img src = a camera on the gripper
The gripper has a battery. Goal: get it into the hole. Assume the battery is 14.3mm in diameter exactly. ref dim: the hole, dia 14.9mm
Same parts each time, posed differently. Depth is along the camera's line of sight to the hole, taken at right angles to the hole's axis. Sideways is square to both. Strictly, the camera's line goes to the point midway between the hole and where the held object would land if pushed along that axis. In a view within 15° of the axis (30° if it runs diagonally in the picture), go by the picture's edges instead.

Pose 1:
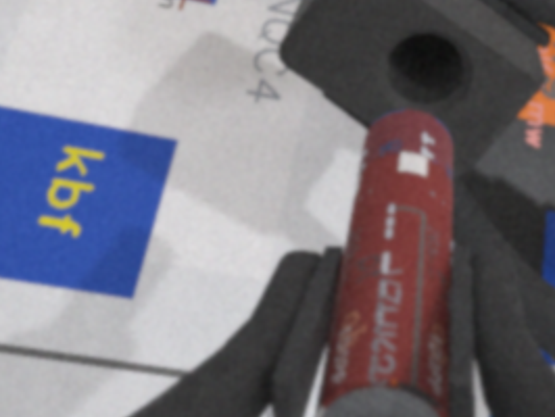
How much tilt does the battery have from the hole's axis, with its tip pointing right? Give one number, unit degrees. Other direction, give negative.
+1
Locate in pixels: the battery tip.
x=408, y=146

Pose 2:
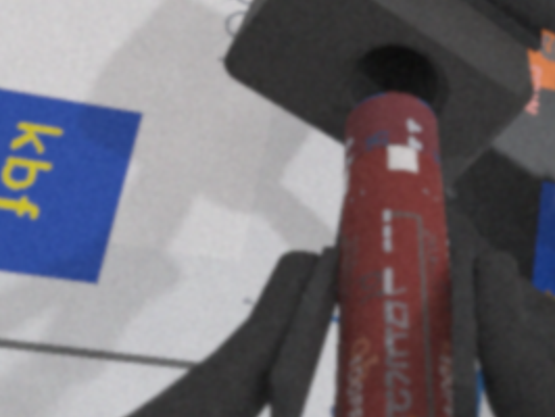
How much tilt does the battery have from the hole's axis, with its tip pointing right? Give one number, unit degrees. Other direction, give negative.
-6
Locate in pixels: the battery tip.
x=391, y=125

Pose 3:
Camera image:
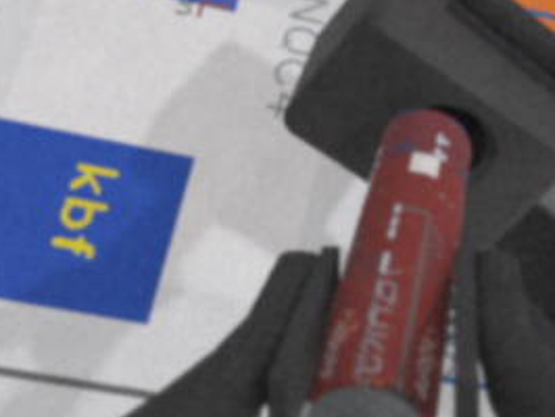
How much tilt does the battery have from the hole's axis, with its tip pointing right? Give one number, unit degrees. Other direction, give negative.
+3
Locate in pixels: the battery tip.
x=426, y=146

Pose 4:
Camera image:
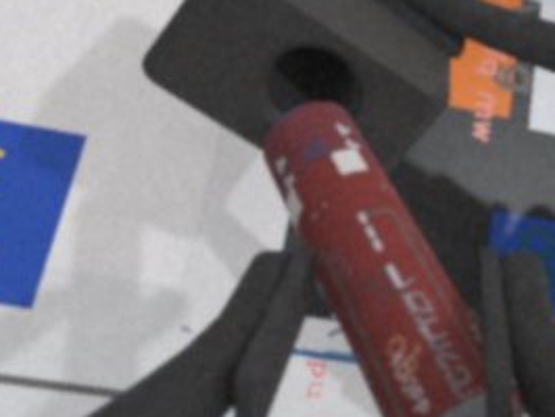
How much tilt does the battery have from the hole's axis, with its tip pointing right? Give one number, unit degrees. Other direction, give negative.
-31
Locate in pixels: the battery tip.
x=306, y=137

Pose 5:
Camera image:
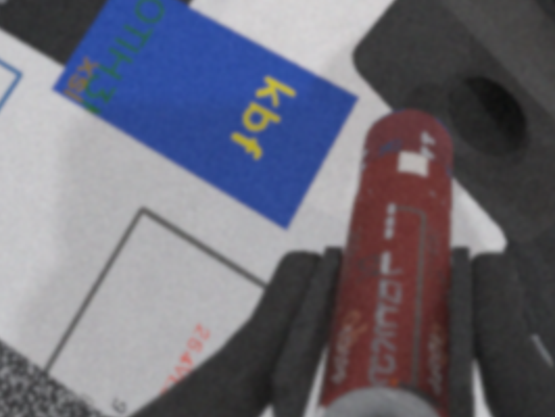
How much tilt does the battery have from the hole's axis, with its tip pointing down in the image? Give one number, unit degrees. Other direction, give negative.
-23
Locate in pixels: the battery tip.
x=408, y=146

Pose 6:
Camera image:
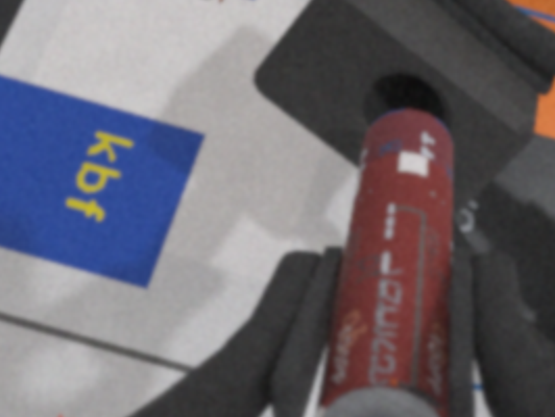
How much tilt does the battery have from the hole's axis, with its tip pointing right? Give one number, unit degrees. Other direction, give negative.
-9
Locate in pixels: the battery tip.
x=408, y=146

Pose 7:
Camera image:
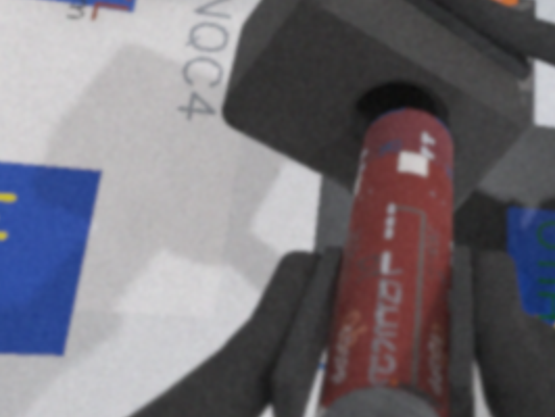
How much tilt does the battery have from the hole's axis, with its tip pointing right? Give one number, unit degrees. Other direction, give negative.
+7
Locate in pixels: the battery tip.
x=408, y=146

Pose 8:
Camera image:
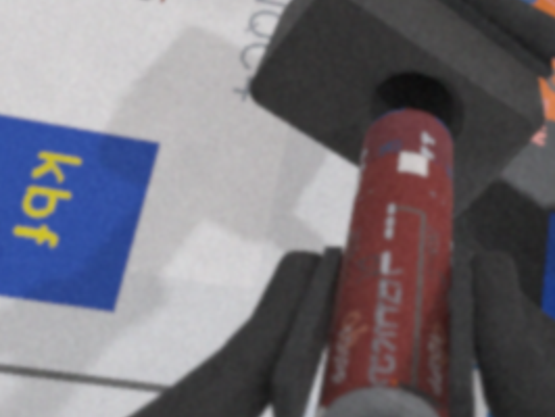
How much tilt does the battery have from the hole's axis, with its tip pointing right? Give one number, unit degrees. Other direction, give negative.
0
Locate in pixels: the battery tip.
x=408, y=146
